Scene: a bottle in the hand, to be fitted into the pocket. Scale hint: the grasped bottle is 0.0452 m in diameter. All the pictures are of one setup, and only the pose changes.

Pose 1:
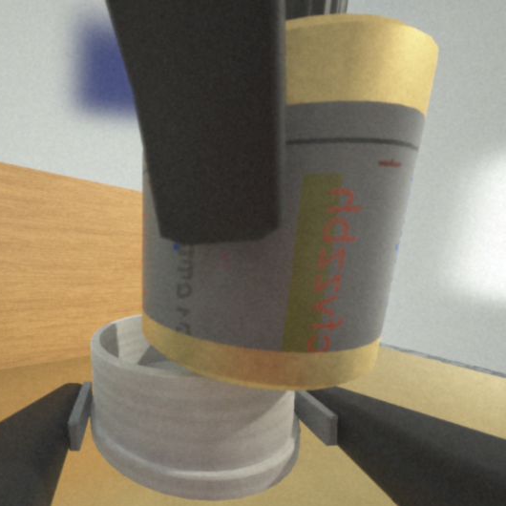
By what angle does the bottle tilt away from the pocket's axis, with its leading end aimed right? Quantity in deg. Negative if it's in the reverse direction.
-3

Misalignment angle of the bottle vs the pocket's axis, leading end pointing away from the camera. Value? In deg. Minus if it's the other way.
3

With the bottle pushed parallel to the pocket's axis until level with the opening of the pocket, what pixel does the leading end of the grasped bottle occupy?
(241, 346)

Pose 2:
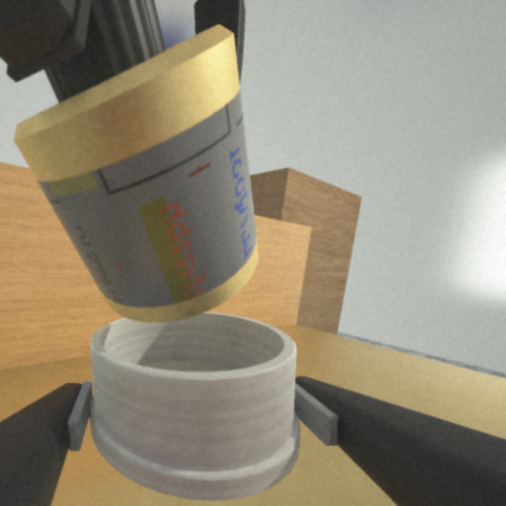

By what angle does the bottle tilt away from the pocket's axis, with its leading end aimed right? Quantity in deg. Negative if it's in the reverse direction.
14

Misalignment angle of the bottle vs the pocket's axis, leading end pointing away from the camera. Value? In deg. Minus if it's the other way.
32

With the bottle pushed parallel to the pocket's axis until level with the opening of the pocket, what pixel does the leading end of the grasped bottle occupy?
(176, 322)

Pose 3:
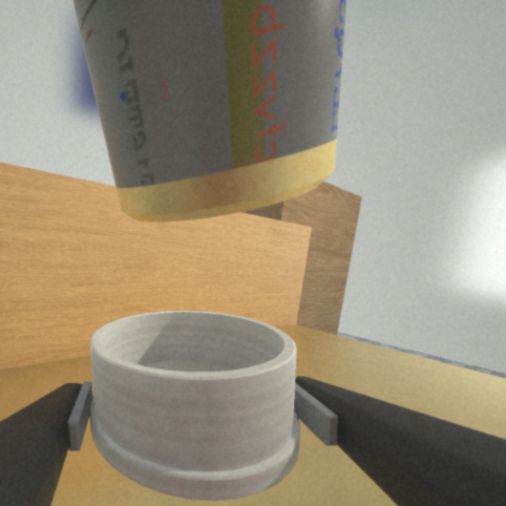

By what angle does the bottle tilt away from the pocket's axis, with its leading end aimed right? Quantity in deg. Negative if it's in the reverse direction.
6

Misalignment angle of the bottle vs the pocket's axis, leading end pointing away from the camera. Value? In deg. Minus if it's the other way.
18

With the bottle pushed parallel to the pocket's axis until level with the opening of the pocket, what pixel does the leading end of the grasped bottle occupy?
(215, 335)
